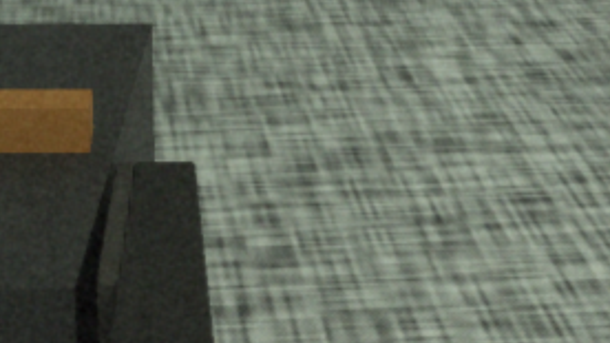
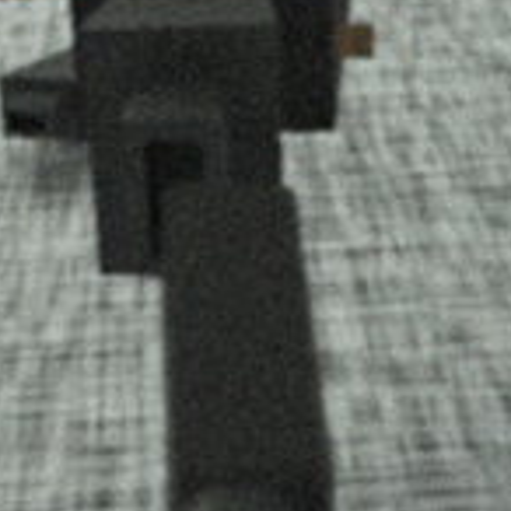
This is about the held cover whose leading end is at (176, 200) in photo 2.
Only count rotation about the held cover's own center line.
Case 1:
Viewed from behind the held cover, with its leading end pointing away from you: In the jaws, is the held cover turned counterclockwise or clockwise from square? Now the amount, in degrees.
0°

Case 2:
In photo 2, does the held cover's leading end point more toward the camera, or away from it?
Toward
